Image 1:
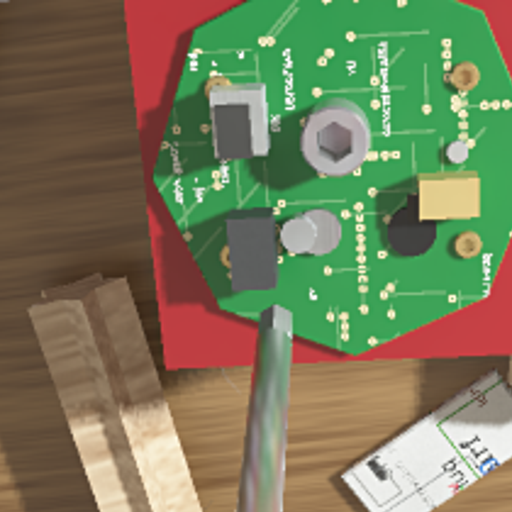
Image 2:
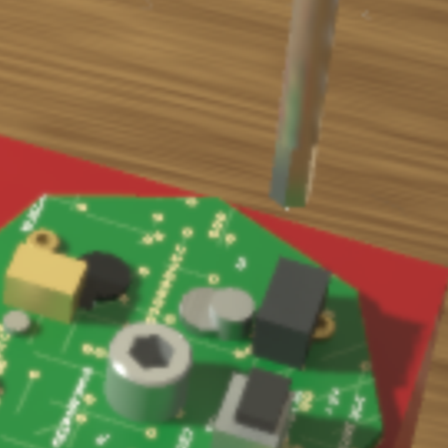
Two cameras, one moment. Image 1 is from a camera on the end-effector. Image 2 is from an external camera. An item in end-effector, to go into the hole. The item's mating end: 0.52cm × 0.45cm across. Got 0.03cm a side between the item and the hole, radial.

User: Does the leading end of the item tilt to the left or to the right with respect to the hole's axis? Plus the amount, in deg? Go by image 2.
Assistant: right, 1°
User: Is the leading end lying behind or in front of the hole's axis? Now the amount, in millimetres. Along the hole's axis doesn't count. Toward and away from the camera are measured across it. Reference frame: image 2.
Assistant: behind, 21.6 mm
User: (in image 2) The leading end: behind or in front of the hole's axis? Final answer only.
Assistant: behind
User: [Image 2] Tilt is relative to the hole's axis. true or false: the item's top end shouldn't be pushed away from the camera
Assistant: true
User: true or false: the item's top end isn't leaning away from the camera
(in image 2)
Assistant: false
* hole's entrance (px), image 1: [334, 142]
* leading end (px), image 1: [275, 319]
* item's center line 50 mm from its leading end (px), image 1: [262, 470]
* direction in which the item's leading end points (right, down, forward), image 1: [0.00, -0.51, 0.86]
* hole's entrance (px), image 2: [151, 351]
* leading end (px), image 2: [289, 197]
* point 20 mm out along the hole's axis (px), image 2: [167, 237]
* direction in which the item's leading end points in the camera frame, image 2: [-0.01, 0.79, 0.61]
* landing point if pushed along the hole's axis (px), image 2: [282, 240]
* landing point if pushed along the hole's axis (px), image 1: [279, 304]
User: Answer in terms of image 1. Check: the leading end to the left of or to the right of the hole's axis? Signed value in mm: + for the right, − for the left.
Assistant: -8.3
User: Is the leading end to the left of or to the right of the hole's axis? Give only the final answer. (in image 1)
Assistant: left
